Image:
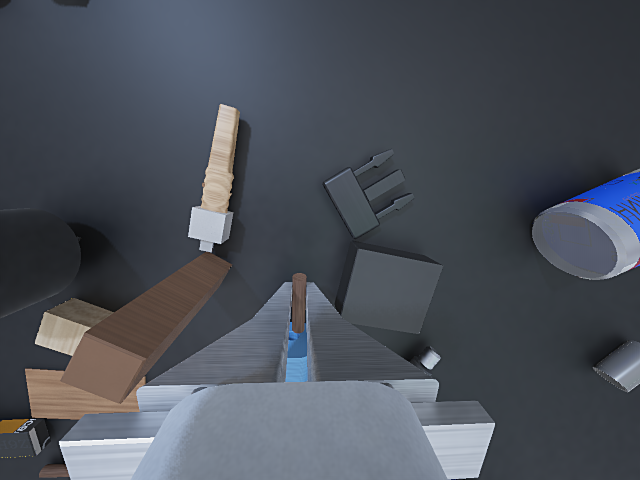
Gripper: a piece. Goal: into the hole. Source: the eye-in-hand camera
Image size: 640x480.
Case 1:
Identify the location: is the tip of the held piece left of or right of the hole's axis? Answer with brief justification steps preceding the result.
Tip at (298, 328), hole at (292, 335)
Gap along the axis ≈ 3.3 mm
Pushed straight in, it lands at (298, 333)
Its miss has a component of 5.9 px right
Scale that way ≈ 1.74 px/mm
Offset = 5.9 / 1.74 = 3.4 mm
Answer: Right

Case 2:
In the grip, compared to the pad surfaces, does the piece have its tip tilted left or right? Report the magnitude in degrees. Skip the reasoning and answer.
0°

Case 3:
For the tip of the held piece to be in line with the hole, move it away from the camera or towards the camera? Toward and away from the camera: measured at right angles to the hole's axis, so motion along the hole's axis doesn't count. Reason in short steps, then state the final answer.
Tip at (298, 328), hole at (292, 335)
Gap along the axis ≈ 3.3 mm
Pushed straight in, it lands at (298, 333)
Its miss has a component of 1.7 px away from the camera
Scale that way ≈ 1.1 px/mm
Offset = 1.7 / 1.1 = 1.5 mm
Answer: Towards

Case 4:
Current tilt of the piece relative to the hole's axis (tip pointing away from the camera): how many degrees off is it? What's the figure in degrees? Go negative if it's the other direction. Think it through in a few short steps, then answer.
If it were straight, the piece would be seen about 56° from end-on
It's seen about 44° from end-on
Its rear end leans 56 - 44 = 12° towards the camera, so its tip points away from the camera
Answer: 12

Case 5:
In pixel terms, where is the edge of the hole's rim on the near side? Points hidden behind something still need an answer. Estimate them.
(291, 339)

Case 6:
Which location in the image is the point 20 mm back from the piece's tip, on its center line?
(298, 300)

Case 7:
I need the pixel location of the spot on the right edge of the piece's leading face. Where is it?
(304, 328)

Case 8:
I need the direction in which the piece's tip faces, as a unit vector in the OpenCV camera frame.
[-0.06, 0.91, 0.41]

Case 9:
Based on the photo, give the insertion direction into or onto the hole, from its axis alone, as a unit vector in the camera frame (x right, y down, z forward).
[-0.05, 0.97, 0.22]

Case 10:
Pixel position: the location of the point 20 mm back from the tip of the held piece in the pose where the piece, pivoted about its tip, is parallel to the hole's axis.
(299, 296)

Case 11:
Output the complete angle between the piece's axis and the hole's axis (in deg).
11
